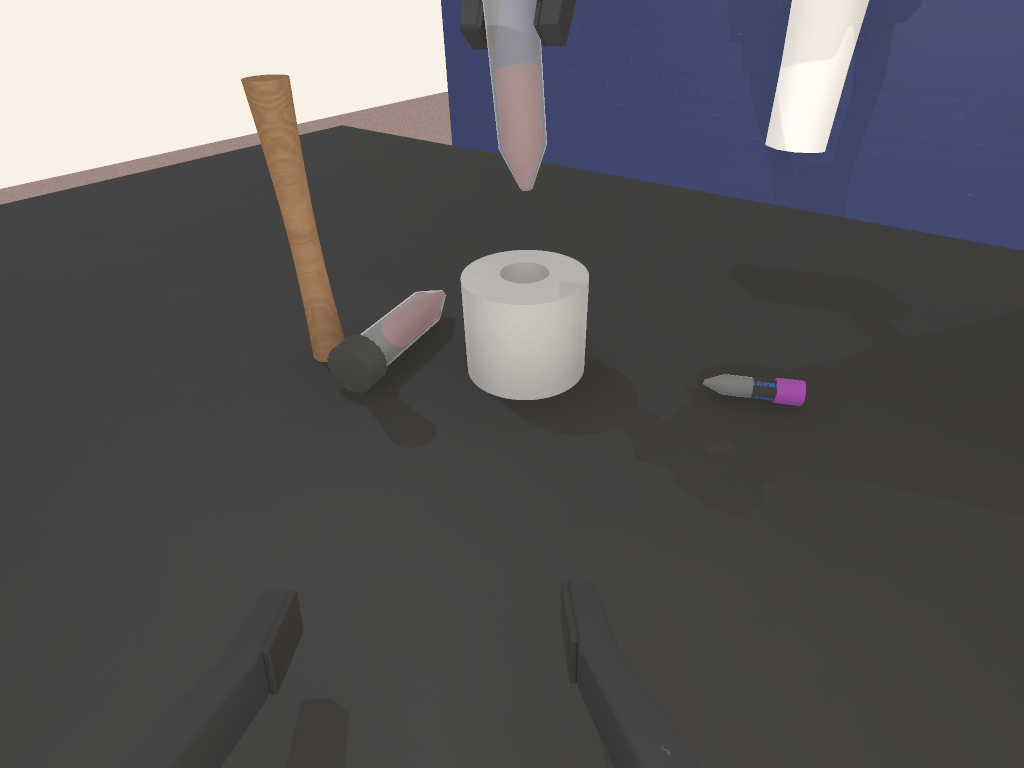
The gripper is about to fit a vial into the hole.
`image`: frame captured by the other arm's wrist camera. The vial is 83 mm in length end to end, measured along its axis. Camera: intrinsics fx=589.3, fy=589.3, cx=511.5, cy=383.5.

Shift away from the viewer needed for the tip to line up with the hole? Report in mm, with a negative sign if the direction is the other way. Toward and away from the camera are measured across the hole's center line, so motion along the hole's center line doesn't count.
-5.8

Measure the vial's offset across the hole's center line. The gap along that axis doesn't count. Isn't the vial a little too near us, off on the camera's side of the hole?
No

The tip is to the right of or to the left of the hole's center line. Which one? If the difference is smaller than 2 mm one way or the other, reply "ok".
ok

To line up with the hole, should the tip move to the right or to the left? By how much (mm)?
1.3 mm left

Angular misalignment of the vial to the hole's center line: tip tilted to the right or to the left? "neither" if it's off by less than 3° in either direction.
Right

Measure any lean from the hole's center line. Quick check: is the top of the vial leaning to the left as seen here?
Yes.

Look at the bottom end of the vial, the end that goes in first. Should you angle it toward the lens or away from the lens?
toward
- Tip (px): (526, 188)
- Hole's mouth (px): (524, 272)
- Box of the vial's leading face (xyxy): [520, 186, 532, 191]
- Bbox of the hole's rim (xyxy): [499, 262, 549, 283]
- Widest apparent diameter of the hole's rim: 50 px
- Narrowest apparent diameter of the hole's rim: 21 px
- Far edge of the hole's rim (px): (524, 262)
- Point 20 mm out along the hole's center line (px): (523, 229)
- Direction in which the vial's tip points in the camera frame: [0.10, 0.77, 0.63]
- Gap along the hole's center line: 35.4 mm
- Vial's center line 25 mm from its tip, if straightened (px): (525, 125)
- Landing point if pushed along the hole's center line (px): (527, 267)
